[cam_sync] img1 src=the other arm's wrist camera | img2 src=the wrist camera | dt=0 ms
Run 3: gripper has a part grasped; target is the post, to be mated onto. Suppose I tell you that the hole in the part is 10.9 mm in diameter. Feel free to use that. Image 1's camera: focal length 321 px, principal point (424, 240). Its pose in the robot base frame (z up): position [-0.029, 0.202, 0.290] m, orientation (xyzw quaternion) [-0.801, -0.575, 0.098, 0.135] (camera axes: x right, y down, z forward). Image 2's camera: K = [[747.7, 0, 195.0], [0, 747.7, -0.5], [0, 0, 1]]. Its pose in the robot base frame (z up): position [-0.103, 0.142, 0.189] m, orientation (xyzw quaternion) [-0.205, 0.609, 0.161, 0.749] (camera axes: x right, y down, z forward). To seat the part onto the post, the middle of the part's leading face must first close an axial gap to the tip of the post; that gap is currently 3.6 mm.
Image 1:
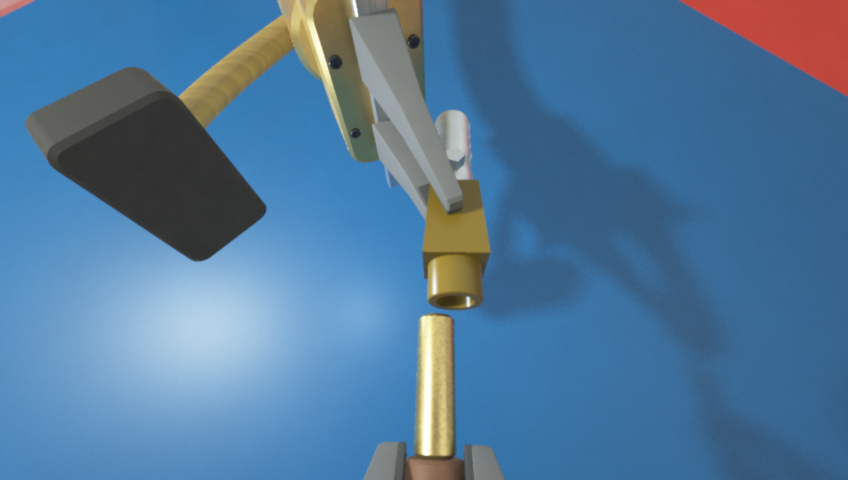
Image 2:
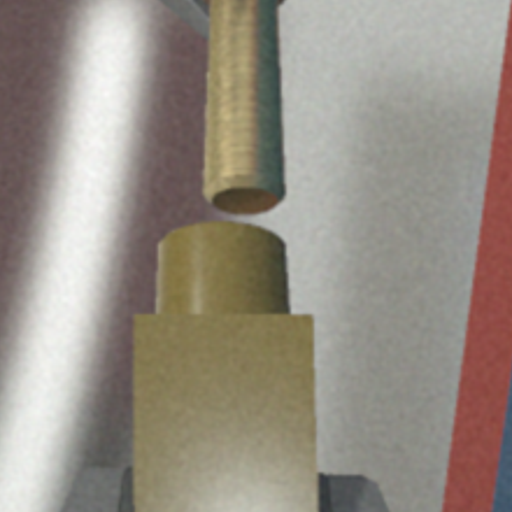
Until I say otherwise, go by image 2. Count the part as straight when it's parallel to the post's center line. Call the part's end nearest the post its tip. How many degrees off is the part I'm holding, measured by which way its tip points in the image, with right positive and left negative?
-2°
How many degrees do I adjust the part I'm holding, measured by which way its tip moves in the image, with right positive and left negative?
2°
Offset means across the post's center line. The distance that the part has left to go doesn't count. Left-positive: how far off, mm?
2.7 mm
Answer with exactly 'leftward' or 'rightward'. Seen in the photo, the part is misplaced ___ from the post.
leftward
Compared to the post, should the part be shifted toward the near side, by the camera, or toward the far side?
Toward the near side, 5.2 mm.
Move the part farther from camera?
No
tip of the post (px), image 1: (436, 316)
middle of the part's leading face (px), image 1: (455, 302)
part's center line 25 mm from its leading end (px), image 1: (453, 227)
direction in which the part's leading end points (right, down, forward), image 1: [-0.03, 0.87, -0.50]
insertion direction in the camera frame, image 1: [-0.03, 0.88, -0.47]
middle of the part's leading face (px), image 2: (222, 246)
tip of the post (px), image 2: (244, 201)
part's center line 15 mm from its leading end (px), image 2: (224, 379)
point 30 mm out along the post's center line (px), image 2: (245, 496)
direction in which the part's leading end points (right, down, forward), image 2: [0.01, -0.77, 0.64]
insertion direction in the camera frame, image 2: [0.04, -0.77, 0.64]
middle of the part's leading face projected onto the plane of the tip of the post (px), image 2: (222, 218)
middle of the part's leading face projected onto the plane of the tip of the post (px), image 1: (455, 314)
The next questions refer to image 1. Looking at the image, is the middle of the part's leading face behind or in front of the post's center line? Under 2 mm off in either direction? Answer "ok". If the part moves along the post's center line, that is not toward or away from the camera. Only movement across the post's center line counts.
in front
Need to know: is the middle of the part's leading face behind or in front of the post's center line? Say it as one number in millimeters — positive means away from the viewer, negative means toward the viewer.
-2.5
